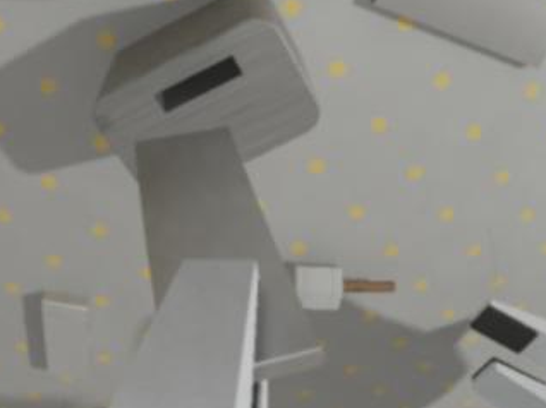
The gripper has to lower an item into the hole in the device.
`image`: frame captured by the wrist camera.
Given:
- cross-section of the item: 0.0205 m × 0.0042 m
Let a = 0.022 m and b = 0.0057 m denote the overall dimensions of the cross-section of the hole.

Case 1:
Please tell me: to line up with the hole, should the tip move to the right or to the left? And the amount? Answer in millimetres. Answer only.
Right, 2 mm
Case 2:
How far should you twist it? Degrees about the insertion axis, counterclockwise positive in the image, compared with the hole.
+23
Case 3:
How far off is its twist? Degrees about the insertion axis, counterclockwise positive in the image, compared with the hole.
-23
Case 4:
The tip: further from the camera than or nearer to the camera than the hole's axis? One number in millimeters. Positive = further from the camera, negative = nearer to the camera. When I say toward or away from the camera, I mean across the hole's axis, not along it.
5
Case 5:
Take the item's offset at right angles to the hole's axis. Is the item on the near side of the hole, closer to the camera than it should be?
No
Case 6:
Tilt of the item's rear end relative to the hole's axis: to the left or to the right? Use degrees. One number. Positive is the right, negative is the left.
9
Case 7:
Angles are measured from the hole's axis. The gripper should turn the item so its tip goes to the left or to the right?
So the tip goes to the right.
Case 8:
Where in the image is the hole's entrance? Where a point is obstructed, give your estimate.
(197, 84)
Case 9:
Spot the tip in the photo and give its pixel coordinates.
(182, 141)
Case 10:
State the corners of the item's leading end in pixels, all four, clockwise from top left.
(134, 141), (228, 125), (230, 142), (137, 157)
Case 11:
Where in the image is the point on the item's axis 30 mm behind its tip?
(204, 228)
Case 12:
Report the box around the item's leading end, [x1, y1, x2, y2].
[134, 125, 230, 157]
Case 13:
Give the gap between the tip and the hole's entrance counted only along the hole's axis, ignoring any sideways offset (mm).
20 mm
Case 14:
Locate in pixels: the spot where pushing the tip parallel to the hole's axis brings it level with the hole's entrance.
(186, 100)
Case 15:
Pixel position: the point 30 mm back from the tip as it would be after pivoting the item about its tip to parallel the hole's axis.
(176, 228)
